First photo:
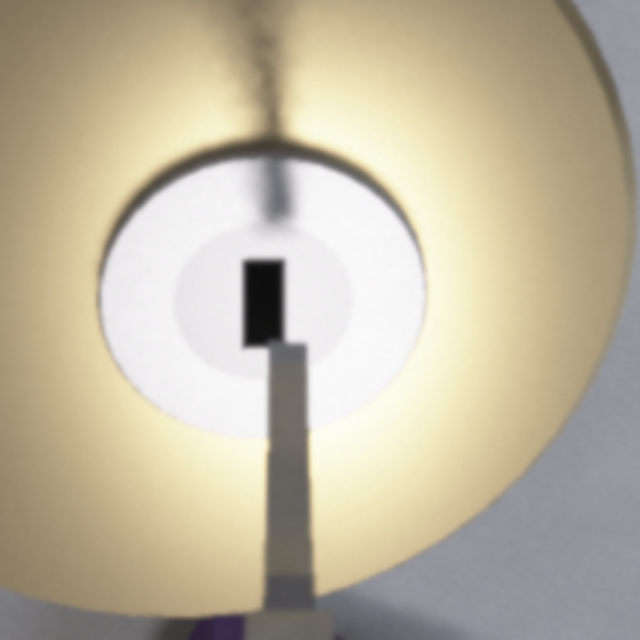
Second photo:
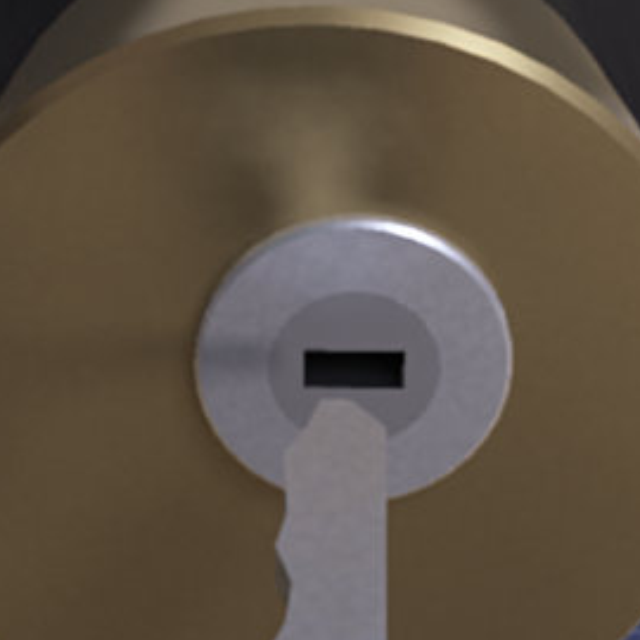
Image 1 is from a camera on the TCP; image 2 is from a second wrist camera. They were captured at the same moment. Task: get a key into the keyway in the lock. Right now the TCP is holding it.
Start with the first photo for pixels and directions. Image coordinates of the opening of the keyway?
(263, 303)
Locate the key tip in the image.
(288, 355)
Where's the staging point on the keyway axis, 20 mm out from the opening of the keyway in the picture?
(269, 497)
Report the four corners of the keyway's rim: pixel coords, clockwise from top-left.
(240, 257), (286, 256), (286, 348), (242, 349)
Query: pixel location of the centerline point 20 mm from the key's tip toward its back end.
(288, 566)
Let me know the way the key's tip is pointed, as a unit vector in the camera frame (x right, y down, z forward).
[-0.02, -0.27, 0.96]
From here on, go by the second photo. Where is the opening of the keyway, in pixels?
(354, 369)
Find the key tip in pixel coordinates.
(335, 415)
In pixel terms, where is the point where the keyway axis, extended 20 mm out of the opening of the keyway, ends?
(365, 541)
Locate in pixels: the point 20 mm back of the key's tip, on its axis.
(322, 627)
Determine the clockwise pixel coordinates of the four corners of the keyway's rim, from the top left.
(304, 349), (405, 351), (403, 388), (303, 387)
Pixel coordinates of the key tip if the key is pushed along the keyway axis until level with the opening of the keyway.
(332, 351)
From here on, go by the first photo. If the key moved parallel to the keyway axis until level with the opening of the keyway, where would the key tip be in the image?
(284, 283)
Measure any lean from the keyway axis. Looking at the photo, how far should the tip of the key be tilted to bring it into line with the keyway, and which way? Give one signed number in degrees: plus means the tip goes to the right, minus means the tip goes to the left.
-1.6°
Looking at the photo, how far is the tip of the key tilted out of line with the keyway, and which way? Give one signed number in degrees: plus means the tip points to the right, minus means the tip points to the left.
1.6°
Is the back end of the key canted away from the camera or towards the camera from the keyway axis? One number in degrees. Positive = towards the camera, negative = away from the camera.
3.3
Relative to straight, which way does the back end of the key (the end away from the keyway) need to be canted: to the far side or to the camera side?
Far side
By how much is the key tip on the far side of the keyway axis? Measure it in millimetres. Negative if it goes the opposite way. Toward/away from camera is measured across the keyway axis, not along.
-2
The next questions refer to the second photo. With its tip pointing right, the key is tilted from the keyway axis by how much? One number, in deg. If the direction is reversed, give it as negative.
3.4
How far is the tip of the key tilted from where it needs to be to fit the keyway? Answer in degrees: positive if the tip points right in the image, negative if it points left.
+3.4°
